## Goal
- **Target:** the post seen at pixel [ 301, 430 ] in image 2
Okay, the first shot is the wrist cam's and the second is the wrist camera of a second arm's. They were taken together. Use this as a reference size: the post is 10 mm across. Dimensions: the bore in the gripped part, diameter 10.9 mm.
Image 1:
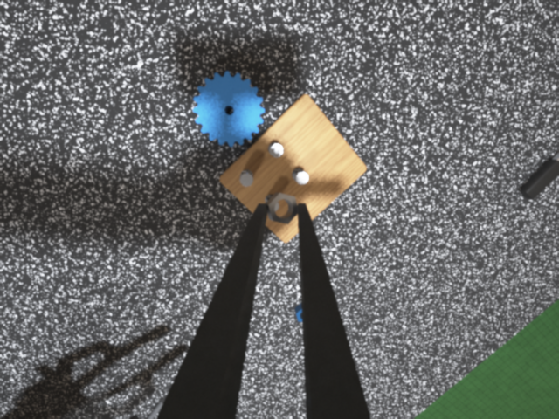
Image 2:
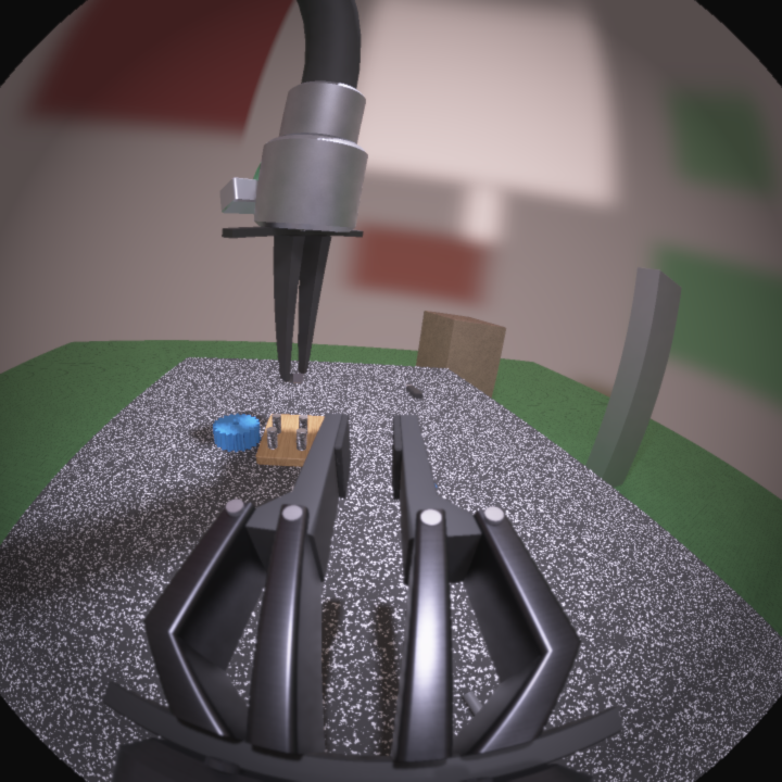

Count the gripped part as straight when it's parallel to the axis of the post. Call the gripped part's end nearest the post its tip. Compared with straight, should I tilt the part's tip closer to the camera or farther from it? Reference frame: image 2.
Farther from the camera.
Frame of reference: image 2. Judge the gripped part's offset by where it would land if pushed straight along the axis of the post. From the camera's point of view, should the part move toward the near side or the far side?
Toward the near side.
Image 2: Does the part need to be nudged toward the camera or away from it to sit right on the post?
Toward it
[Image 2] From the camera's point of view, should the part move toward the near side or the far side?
Toward the near side.
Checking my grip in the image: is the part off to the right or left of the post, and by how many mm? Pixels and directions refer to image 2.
Left, 7.5 mm
